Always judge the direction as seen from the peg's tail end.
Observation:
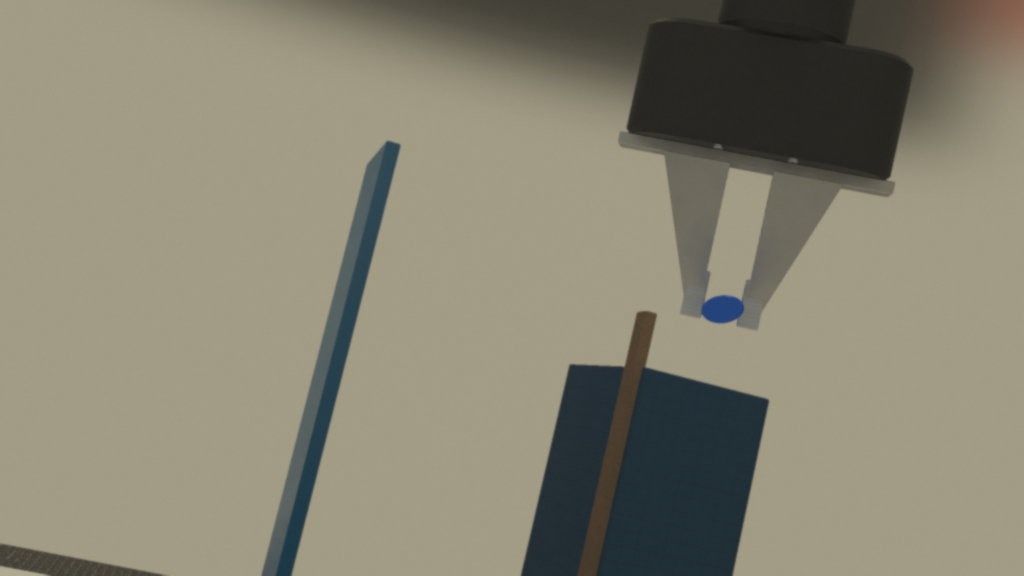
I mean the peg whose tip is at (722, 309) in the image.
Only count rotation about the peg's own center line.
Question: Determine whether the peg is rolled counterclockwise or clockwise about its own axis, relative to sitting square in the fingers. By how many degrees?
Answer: Clockwise, 19.0°
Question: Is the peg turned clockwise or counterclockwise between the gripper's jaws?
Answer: Clockwise
